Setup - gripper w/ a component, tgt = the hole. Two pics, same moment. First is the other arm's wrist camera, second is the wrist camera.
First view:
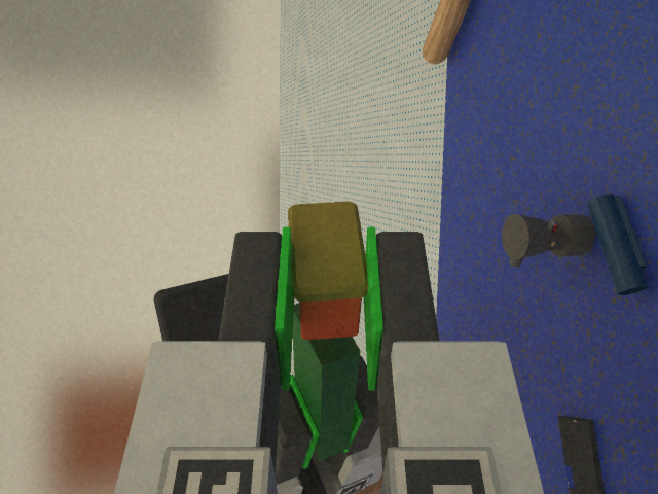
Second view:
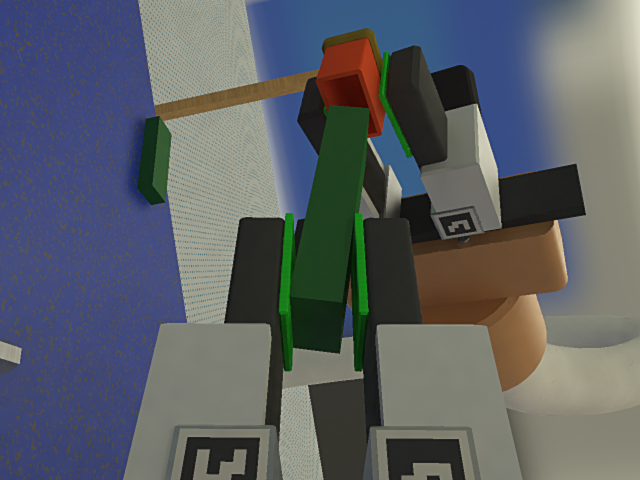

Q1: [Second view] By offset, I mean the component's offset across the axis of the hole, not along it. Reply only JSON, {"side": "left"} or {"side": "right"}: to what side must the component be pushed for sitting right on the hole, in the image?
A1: {"side": "left"}
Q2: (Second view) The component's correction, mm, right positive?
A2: -2 mm
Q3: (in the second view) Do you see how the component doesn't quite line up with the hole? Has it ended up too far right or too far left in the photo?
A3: It's ended up too far right.
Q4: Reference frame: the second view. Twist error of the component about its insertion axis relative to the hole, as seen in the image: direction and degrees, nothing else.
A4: clockwise 20°
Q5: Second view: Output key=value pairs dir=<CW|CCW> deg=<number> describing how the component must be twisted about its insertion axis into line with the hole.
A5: dir=CCW deg=20
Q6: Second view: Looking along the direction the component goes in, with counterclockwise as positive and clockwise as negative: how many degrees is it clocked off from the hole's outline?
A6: -20°
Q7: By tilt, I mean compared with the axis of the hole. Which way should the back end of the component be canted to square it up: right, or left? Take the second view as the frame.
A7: It should be canted left.
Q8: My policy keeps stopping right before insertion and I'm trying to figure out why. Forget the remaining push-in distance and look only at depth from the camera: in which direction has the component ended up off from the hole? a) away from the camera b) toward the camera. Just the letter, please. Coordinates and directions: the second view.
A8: a
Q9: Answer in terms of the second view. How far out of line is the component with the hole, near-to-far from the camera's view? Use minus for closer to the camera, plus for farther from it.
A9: +2 mm
